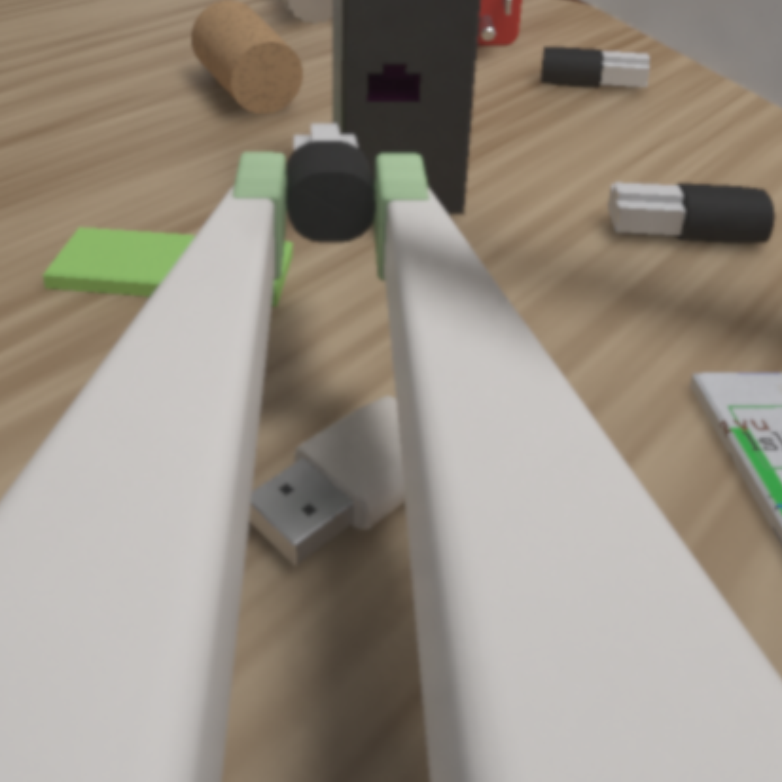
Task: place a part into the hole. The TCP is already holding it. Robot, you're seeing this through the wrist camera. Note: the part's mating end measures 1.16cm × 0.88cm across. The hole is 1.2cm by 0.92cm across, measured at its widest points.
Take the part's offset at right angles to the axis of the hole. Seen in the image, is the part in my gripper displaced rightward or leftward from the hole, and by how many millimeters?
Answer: Leftward, 16 mm

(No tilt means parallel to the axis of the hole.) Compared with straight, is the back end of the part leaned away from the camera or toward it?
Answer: Toward the camera

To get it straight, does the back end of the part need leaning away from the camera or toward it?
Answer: Away from the camera

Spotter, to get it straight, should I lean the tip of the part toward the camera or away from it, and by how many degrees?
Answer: Toward the camera, 10°

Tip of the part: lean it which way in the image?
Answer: Right

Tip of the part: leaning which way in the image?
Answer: Left

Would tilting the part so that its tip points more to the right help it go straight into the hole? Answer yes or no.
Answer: yes
